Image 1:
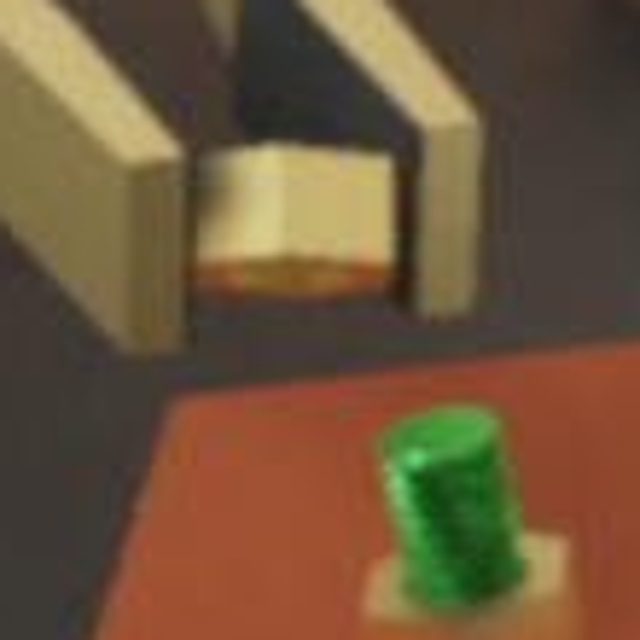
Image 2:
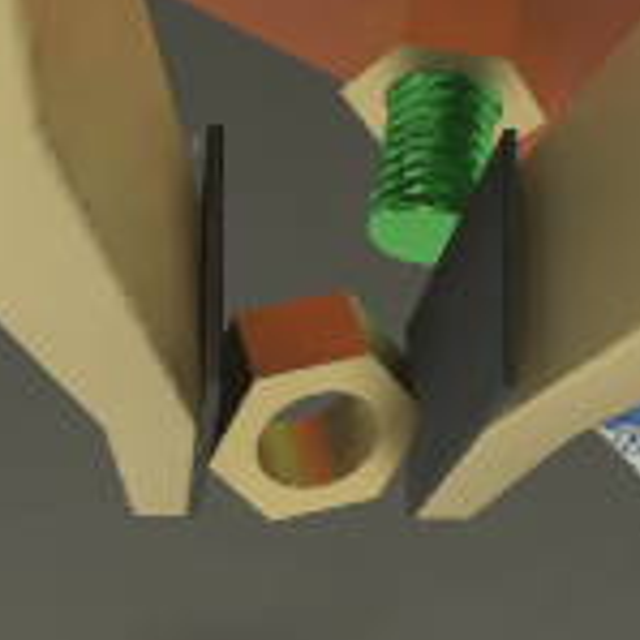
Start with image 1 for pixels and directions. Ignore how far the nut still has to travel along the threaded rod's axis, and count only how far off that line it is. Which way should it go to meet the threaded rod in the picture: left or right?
Right

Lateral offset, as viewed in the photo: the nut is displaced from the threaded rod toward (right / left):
Left

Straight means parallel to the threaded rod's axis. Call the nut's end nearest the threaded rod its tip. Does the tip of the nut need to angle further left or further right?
Further right

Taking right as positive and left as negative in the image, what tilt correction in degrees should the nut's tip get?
11°

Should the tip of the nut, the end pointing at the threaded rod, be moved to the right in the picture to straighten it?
Yes

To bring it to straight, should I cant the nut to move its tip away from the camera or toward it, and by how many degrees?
Tip away from the camera, 31°

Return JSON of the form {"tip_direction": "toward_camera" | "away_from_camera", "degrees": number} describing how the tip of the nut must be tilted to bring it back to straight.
{"tip_direction": "away_from_camera", "degrees": 31}
